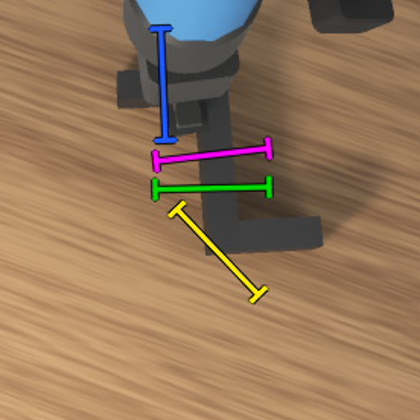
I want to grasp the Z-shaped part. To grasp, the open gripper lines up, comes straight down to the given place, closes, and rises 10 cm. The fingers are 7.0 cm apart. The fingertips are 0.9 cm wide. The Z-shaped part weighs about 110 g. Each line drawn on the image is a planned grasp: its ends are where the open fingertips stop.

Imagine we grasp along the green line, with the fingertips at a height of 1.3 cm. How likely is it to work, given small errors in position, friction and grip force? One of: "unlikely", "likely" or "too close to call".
likely
